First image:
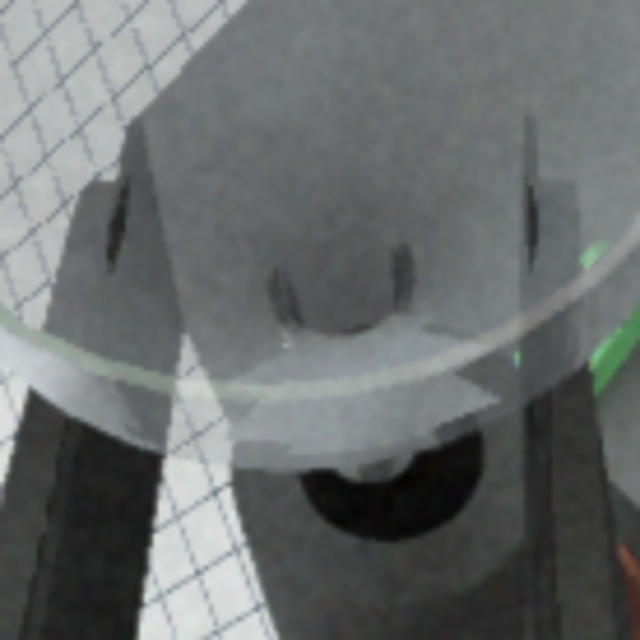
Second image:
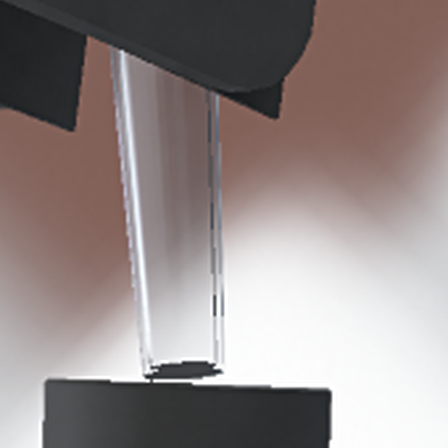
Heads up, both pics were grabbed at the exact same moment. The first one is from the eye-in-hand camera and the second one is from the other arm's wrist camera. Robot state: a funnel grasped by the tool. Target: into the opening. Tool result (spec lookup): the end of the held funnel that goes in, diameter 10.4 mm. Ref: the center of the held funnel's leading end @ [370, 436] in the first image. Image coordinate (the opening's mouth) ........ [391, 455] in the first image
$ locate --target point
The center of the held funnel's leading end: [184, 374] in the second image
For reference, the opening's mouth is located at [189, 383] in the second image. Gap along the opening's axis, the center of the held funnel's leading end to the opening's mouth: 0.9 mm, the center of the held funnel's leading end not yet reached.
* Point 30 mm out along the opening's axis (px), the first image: [361, 258]
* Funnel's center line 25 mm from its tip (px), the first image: [350, 328]
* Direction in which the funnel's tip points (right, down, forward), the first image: [0.02, 0.46, 0.89]
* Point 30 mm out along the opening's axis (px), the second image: [198, 77]
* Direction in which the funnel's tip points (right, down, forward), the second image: [0.06, 0.98, 0.19]
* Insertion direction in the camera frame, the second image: [-0.03, 1.00, 0.03]
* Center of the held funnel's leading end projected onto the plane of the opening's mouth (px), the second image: [184, 382]
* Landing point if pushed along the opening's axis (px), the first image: [371, 441]
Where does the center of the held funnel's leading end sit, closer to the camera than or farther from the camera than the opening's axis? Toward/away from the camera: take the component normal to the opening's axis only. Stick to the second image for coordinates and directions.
Farther
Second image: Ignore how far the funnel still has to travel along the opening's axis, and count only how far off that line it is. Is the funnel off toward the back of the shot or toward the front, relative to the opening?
Toward the back
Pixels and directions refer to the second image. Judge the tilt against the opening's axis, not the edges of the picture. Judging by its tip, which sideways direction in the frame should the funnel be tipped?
Left
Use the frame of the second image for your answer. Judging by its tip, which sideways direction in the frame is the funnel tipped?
Right
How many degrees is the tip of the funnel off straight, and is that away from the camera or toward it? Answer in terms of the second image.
9°, away from the camera
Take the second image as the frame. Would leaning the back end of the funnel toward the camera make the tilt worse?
Yes
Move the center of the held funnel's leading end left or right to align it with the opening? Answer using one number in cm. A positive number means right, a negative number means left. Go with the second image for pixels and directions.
0.0
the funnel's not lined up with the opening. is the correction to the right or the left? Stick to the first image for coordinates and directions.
to the right
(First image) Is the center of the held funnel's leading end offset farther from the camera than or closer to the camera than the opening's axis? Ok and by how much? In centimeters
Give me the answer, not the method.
0.2 cm farther
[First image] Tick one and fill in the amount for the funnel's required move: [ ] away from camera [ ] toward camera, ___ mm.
Toward camera, 2 mm
